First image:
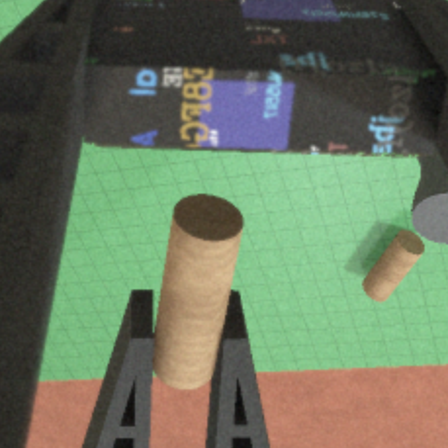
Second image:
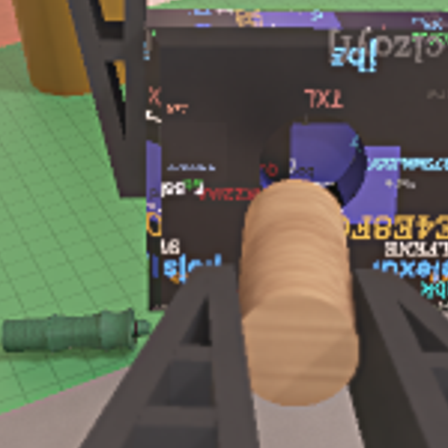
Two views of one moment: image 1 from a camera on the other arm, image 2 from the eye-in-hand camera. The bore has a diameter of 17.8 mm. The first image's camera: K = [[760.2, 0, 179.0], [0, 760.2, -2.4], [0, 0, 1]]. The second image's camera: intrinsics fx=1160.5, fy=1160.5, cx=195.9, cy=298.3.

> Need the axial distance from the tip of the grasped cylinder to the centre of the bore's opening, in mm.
28.6 mm

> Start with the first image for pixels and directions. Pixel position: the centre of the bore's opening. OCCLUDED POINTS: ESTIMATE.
(249, 89)

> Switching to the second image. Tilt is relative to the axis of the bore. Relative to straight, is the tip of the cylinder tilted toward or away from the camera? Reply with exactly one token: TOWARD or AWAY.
AWAY

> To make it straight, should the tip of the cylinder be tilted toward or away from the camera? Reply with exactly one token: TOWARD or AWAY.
TOWARD

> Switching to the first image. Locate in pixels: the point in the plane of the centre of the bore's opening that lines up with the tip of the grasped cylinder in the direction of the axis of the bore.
(217, 90)

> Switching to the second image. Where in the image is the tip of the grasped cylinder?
(294, 226)

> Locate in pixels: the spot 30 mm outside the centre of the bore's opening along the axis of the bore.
(335, 235)

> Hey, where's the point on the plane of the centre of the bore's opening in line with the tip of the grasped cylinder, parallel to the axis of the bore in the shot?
(278, 161)

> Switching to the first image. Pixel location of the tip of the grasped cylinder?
(208, 216)

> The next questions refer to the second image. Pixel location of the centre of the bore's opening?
(313, 166)

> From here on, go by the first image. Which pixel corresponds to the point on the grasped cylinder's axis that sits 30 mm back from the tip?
(188, 330)

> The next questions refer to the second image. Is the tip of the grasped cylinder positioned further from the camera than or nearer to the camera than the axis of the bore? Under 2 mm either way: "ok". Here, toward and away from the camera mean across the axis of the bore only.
nearer

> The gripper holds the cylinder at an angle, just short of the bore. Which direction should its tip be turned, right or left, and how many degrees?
Left, 5 degrees

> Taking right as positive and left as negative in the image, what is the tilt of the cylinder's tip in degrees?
5°

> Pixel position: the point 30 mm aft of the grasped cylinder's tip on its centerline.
(295, 317)

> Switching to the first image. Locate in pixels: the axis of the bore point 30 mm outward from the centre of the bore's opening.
(237, 220)

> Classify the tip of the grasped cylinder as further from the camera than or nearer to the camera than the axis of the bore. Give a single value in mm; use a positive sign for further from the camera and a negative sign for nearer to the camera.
-1.5

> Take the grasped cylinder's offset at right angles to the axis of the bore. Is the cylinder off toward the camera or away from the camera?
toward the camera
